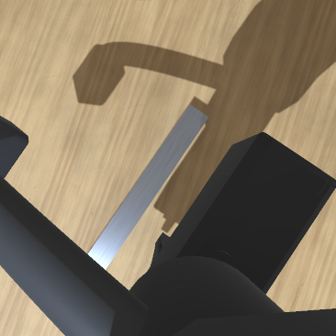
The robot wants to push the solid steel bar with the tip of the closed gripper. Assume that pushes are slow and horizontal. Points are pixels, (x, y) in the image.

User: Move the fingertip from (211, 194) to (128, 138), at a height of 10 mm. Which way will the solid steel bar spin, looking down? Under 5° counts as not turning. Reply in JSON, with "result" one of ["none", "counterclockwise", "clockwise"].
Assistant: {"result": "counterclockwise"}
